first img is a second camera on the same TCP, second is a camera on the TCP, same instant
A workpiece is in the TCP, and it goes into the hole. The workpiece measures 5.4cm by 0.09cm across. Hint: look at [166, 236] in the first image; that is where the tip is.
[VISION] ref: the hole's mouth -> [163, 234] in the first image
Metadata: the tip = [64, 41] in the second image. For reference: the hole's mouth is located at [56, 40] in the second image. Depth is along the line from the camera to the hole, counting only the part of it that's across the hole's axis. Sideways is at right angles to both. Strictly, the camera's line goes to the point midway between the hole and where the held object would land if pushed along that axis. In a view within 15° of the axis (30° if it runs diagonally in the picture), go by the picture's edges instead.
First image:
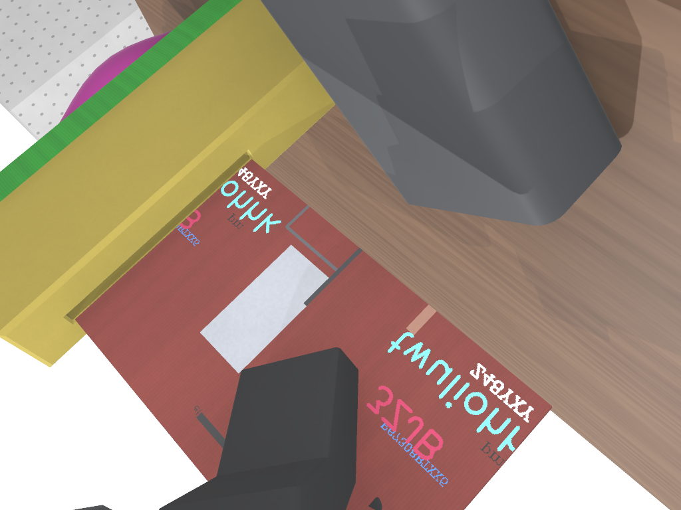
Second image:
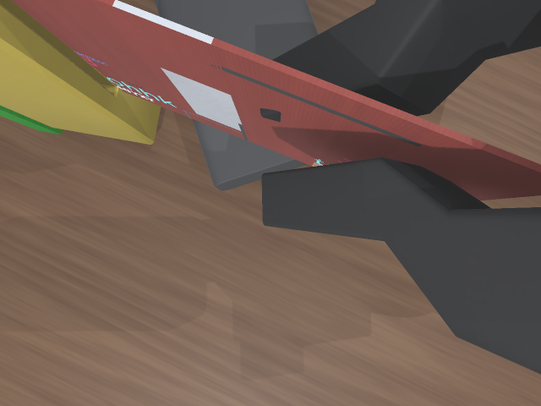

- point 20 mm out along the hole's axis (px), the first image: [209, 276]
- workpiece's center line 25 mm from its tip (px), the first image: [234, 303]
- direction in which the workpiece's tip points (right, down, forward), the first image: [-0.69, -0.59, 0.42]
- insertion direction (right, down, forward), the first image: [-0.65, -0.48, 0.59]
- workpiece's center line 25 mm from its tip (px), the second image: [179, 86]
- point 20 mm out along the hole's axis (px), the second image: [154, 57]
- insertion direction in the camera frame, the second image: [-0.99, -0.17, 0.00]
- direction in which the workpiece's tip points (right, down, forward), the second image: [-0.93, -0.37, 0.03]
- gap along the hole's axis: 2 mm
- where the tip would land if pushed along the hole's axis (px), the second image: [56, 39]
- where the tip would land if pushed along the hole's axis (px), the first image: [163, 233]

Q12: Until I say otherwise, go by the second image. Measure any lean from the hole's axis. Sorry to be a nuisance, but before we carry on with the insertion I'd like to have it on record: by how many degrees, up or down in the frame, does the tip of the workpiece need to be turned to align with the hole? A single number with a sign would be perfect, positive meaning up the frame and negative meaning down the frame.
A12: -11°

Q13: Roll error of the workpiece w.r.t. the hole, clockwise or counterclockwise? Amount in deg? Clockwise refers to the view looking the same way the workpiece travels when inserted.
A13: 1 degree counterclockwise

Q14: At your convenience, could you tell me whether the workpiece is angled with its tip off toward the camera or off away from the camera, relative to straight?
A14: Away

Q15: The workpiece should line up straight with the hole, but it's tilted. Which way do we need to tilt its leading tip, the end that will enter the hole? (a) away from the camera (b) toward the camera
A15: b

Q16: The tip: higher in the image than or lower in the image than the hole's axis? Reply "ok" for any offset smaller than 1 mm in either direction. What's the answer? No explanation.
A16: ok

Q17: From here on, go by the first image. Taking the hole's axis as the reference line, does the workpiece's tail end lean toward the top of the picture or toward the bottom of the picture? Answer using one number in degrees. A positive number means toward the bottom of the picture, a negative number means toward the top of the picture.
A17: 1
